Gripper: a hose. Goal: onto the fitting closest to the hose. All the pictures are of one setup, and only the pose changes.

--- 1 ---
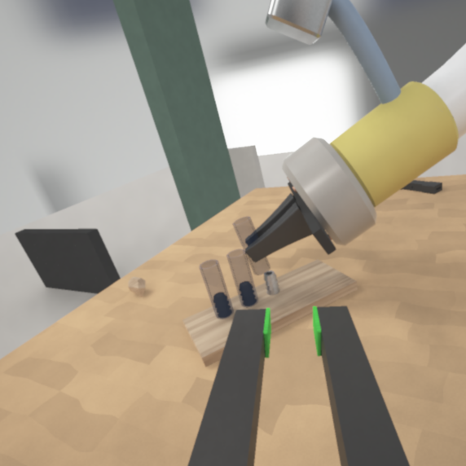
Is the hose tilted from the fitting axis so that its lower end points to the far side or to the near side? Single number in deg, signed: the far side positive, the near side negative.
-1

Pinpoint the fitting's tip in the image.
(269, 273)

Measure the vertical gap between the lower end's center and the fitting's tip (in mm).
4

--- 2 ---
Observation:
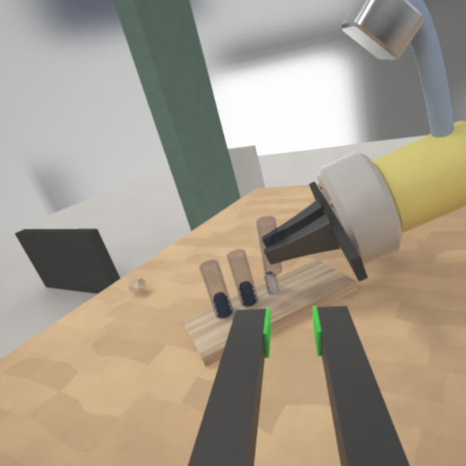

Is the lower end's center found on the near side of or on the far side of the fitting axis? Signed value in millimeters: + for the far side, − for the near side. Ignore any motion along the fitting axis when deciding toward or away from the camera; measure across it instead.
-5

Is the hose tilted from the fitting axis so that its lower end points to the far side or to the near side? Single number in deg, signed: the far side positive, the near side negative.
6

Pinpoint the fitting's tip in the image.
(269, 273)

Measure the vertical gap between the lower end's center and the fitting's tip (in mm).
3

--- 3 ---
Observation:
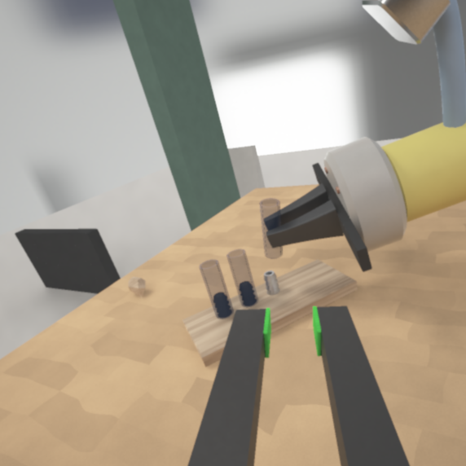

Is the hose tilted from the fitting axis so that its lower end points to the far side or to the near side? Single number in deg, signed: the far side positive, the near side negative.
11

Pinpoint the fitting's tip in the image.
(269, 273)

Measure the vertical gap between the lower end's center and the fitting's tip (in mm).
16

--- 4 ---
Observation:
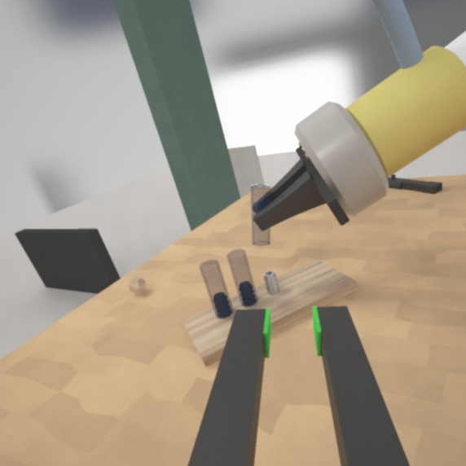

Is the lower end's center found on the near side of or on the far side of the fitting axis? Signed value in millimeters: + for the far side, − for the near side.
3

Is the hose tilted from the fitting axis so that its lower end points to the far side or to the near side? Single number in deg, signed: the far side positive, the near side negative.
-9

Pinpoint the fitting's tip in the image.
(269, 273)

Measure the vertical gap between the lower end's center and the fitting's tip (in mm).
25

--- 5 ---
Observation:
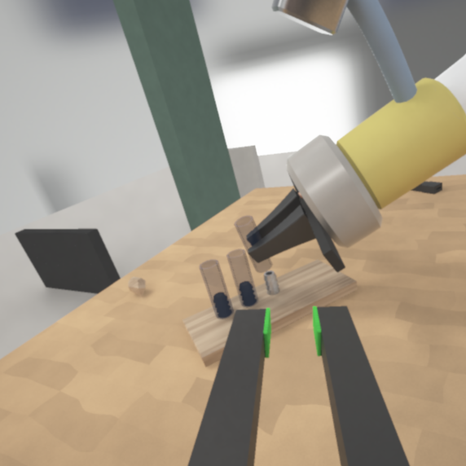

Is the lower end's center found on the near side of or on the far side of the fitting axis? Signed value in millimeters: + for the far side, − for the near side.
0

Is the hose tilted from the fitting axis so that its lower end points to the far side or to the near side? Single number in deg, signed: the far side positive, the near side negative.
9

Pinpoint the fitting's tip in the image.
(269, 273)

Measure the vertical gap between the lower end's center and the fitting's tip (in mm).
6

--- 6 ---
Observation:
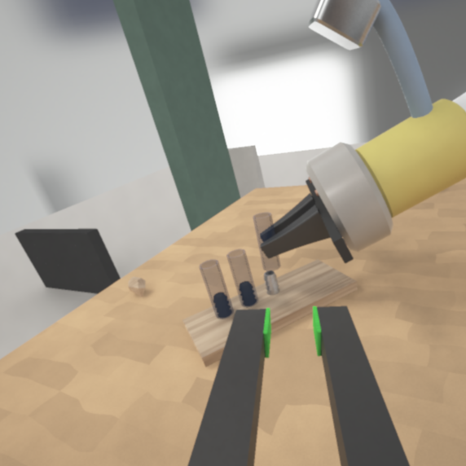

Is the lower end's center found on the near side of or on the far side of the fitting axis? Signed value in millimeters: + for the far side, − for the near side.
4

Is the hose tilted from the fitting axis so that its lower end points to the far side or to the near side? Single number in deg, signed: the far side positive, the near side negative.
-2

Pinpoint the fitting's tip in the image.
(269, 273)

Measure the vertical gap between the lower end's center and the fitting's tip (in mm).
2

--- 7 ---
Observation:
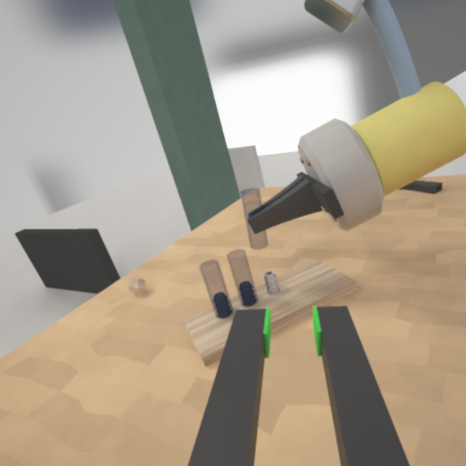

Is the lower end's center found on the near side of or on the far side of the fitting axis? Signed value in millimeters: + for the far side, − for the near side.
5

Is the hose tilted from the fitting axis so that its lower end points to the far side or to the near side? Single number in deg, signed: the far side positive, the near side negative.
0

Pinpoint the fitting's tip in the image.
(269, 273)

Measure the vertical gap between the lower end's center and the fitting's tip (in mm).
23

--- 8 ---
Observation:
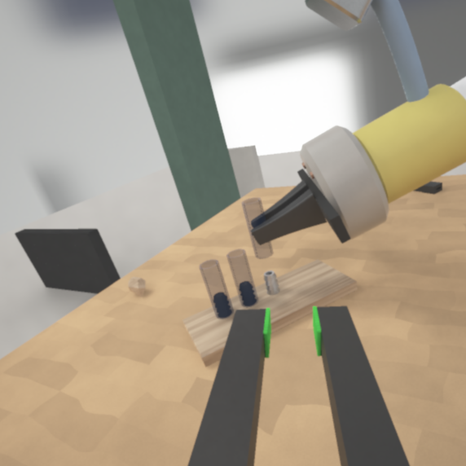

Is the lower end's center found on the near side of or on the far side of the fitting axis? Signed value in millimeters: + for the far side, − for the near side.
0

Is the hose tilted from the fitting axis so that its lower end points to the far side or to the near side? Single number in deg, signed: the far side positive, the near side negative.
0

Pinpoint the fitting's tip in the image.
(269, 273)

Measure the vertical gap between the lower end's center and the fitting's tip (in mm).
17
